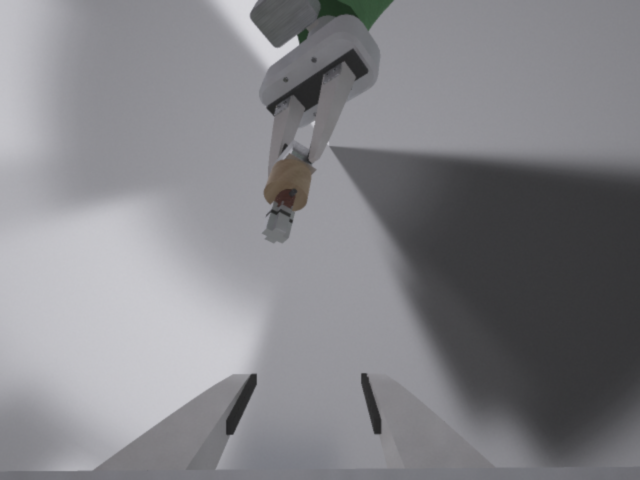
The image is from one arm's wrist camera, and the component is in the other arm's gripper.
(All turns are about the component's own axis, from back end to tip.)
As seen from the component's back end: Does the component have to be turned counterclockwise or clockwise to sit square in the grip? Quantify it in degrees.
Counterclockwise, 17.6 degrees
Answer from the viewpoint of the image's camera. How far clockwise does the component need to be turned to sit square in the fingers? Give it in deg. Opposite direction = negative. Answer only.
+17.6
